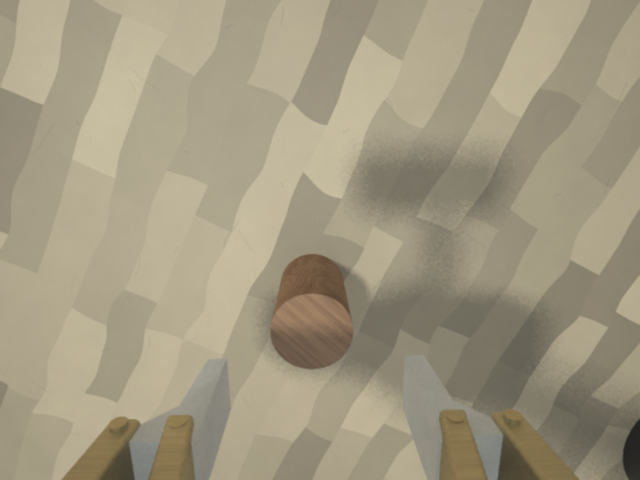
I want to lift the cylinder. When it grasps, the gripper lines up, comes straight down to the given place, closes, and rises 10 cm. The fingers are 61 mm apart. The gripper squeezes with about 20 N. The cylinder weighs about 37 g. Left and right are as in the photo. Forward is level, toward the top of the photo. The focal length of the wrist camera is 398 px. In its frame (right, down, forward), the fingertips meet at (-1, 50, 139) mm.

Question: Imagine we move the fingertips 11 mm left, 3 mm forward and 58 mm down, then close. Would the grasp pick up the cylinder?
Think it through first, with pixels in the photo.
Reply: Open fingertips: (231, 307) and (355, 305)
Their height above the table: 38 mm
Way in: clear.
The fingers overlap it by 22 mm from their tips.
Width at the pads: 36 mm
Once gripped, the pads press on it head-on.
Weight: about 37 g
Center of mass: (312, 304), 3 mm horizontally from the middle of where it's gripped
The pads can hold that.
Answer: Yes.

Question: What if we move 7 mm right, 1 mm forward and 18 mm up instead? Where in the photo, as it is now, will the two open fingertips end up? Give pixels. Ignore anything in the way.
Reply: (240, 416) and (440, 412)

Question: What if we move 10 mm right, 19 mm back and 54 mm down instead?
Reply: (274, 351) and (397, 349)
